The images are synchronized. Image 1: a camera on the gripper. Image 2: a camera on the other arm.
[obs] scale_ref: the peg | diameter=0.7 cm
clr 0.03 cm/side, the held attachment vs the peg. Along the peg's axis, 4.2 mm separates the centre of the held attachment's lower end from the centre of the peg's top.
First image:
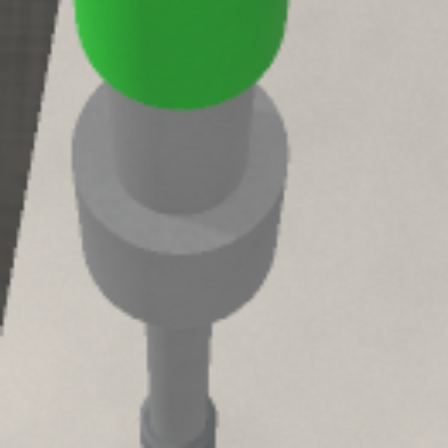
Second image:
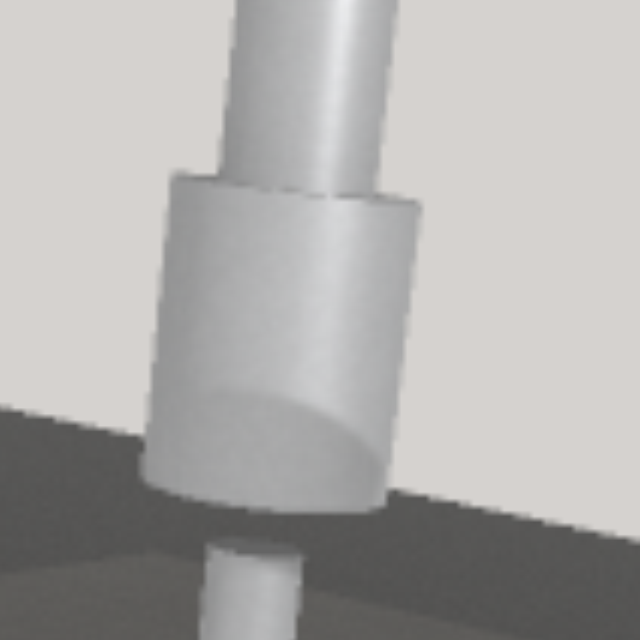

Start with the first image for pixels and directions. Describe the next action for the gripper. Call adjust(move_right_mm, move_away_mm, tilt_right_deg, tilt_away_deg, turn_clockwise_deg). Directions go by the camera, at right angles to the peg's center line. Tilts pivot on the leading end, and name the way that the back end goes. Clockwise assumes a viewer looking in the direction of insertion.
adjust(0.0, 0.1, 0, 0, 0)
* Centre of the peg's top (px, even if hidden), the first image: (179, 250)
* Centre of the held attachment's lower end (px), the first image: (179, 237)
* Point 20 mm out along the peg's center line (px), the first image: (179, 176)
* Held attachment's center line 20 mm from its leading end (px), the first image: (180, 159)
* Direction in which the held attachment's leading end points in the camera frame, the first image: [-0.01, 0.32, 0.95]
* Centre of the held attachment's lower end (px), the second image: (263, 491)
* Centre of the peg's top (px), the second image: (256, 548)
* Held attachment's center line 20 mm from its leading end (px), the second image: (293, 214)
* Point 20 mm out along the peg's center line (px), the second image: (286, 273)
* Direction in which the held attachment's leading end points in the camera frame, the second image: [-0.11, 0.97, 0.20]
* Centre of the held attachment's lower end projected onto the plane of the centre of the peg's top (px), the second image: (257, 548)
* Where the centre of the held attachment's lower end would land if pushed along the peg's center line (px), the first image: (179, 251)
